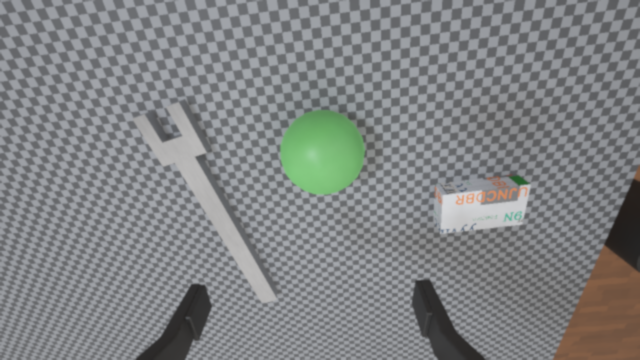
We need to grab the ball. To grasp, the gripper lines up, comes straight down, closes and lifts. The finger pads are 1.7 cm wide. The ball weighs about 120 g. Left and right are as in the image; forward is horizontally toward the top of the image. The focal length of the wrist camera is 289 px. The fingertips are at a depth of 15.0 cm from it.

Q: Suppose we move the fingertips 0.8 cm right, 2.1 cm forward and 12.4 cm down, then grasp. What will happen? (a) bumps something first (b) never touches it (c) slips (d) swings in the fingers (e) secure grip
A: e

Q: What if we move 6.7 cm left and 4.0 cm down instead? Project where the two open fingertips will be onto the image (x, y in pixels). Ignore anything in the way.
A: (126, 243) and (290, 240)

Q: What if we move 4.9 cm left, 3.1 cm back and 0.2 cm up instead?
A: (132, 334) and (318, 331)

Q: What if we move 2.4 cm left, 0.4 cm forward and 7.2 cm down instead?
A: (209, 210) and (353, 206)

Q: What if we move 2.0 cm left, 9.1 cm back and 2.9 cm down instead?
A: (218, 346) and (357, 344)
